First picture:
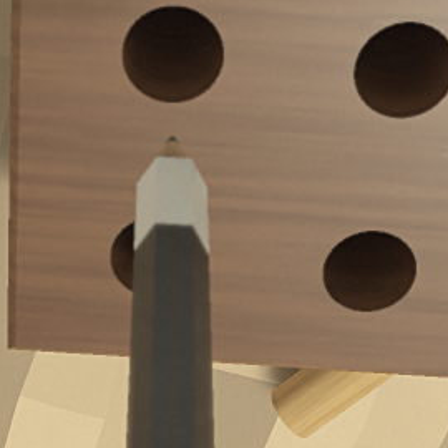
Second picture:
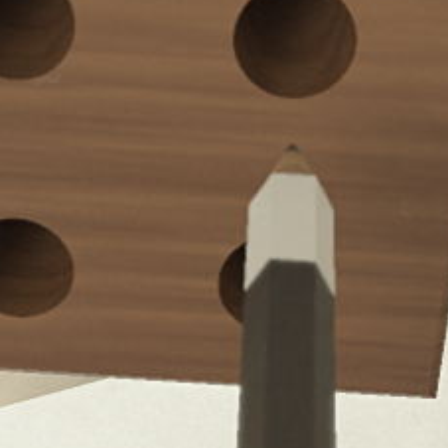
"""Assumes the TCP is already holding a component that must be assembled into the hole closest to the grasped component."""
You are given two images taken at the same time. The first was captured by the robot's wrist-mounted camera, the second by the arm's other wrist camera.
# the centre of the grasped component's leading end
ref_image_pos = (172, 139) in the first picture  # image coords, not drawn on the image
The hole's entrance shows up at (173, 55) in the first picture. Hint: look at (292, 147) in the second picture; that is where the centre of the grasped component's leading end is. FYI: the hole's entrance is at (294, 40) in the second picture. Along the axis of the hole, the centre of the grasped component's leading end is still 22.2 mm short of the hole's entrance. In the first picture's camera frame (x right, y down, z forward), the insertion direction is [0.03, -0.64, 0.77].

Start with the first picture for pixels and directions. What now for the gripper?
It's lined up and straight, so push it straight in.
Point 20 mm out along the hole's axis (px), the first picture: (171, 131)
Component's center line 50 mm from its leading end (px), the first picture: (170, 403)
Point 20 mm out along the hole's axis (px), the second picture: (294, 134)
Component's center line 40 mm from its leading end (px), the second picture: (287, 404)
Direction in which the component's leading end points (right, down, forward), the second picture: [0.03, -0.67, 0.75]
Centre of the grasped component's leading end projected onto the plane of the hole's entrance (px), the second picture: (293, 42)
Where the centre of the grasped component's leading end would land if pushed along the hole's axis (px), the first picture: (174, 54)
